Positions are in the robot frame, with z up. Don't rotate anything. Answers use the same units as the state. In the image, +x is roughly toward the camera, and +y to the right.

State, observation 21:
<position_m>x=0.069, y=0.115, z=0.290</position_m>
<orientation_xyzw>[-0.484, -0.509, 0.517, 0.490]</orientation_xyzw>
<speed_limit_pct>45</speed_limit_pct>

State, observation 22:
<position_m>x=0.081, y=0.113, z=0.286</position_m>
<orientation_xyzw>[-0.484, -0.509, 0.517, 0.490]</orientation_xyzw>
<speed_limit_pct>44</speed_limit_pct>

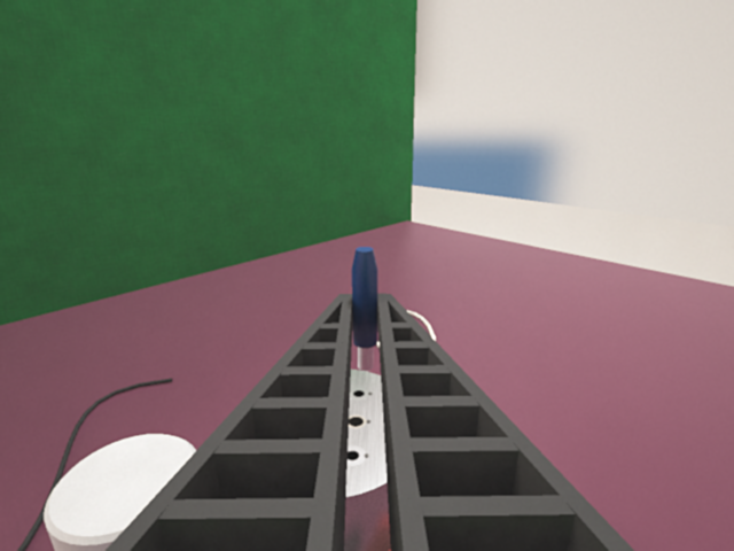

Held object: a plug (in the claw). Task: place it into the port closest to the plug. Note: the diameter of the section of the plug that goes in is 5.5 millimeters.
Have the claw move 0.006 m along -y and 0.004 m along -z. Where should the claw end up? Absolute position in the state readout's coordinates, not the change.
x=0.081, y=0.107, z=0.282
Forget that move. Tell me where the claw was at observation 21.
x=0.069, y=0.115, z=0.290
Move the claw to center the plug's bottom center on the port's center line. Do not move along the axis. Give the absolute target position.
x=0.078, y=0.107, z=0.286
